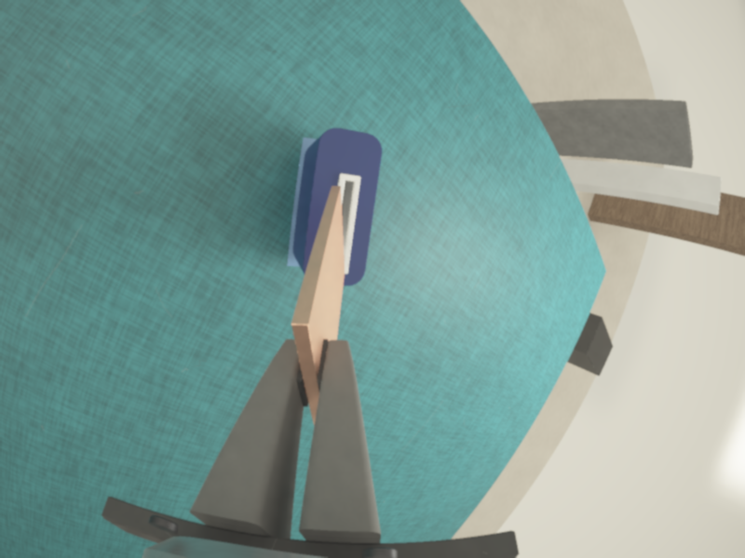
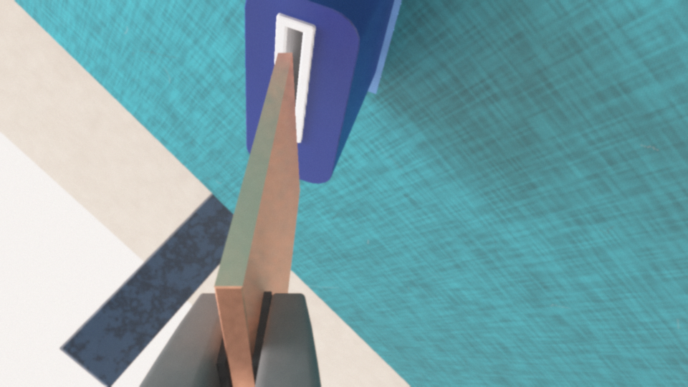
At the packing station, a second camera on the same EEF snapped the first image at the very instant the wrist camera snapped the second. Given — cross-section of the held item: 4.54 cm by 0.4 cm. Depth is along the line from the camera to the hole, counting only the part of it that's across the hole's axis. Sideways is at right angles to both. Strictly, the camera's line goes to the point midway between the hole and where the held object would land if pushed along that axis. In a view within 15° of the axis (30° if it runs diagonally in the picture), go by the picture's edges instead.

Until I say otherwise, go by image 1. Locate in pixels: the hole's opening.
(343, 224)
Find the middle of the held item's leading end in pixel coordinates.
(338, 231)
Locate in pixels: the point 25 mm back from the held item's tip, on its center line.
(333, 258)
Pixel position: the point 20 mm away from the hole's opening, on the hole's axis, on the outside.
(353, 228)
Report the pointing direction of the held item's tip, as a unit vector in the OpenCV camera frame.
[0.00, -0.57, 0.82]
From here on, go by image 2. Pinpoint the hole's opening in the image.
(289, 87)
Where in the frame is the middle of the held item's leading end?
(289, 126)
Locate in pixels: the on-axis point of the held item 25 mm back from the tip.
(282, 172)
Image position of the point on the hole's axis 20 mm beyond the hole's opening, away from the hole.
(265, 133)
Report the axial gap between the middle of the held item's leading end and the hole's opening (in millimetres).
16.6 mm
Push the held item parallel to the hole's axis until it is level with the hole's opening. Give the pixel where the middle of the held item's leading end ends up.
(309, 88)
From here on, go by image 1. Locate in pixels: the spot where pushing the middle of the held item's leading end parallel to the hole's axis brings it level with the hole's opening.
(331, 227)
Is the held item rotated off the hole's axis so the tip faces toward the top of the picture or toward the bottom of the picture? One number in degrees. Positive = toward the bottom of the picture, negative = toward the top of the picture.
-20
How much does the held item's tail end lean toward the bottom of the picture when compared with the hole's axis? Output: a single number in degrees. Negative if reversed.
20
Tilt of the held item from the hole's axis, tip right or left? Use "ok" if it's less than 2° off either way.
right
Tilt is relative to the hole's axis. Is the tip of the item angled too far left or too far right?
Too far right
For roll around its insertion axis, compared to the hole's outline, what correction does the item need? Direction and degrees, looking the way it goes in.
Clockwise 12°
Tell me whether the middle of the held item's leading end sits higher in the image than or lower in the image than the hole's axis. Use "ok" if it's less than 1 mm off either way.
lower
